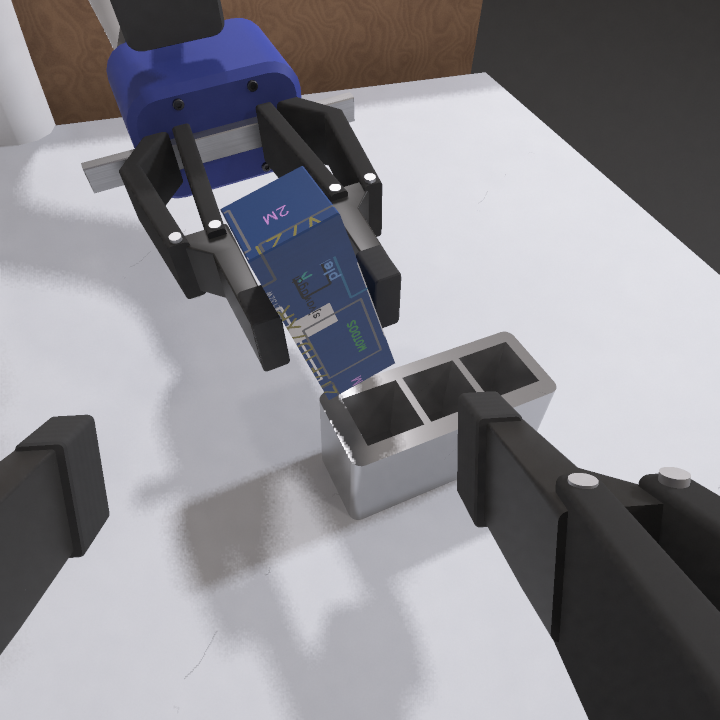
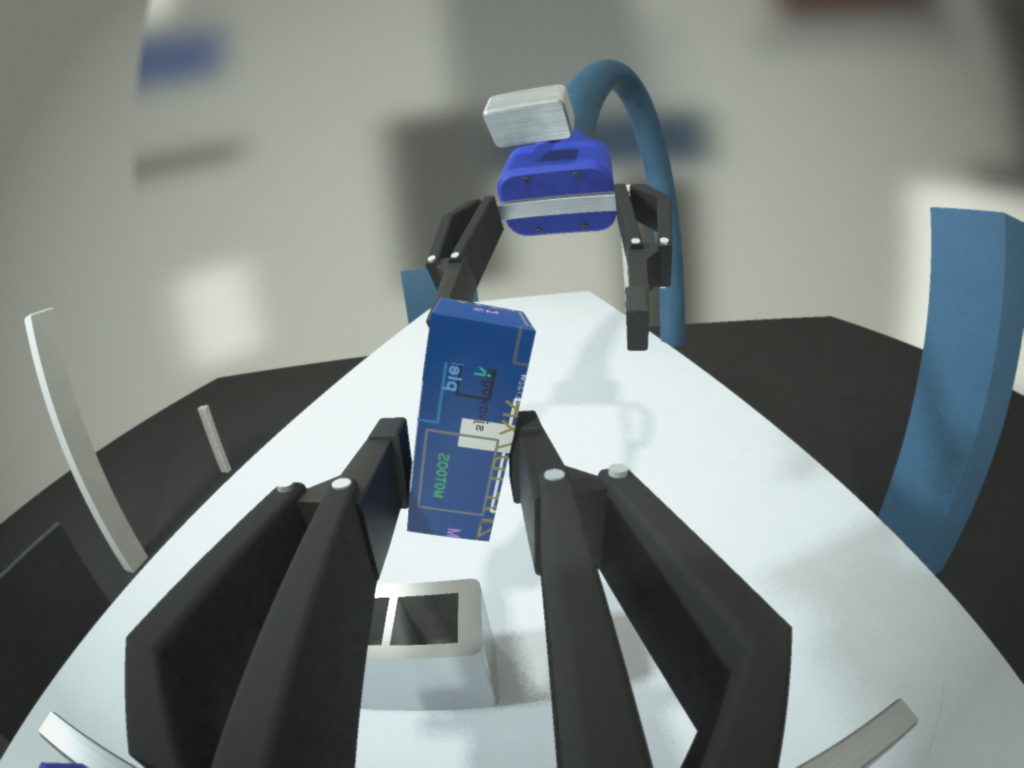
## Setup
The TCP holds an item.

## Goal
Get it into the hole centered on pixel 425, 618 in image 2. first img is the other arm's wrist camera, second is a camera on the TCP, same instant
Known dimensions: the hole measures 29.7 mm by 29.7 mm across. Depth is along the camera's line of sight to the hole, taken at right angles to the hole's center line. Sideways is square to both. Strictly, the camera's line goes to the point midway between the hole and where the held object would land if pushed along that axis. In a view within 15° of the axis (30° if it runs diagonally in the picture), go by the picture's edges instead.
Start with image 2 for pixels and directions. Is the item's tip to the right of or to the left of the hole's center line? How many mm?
22.4 mm right
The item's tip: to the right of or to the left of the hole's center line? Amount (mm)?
22.4 mm right
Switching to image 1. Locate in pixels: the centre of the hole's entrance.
(382, 411)
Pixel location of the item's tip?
(347, 357)
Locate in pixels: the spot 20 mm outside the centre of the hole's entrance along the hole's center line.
(384, 385)
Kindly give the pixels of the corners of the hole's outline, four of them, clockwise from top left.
(341, 398), (395, 380), (424, 424), (367, 446)
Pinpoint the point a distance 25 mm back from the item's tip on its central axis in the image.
(328, 317)
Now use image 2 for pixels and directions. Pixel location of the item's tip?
(449, 512)
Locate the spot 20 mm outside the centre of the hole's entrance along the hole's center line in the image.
(413, 590)
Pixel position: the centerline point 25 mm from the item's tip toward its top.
(458, 456)
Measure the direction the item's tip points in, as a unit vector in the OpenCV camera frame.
[-0.20, 0.93, 0.32]
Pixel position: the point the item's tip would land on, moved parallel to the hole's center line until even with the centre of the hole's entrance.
(473, 605)
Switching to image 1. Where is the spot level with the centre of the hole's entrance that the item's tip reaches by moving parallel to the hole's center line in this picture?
(345, 435)
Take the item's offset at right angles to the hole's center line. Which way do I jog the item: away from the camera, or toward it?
away
